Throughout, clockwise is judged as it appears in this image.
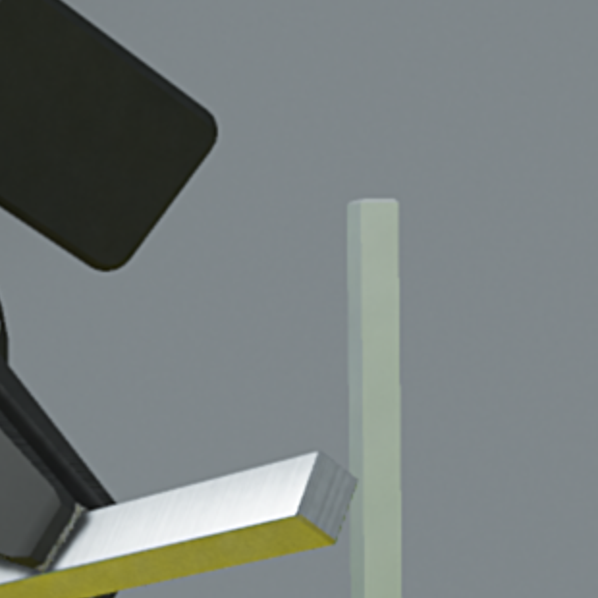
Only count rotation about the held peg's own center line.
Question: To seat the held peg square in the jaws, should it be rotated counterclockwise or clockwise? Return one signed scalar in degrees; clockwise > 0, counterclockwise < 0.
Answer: -4
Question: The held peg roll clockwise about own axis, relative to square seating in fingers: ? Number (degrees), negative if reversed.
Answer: 4
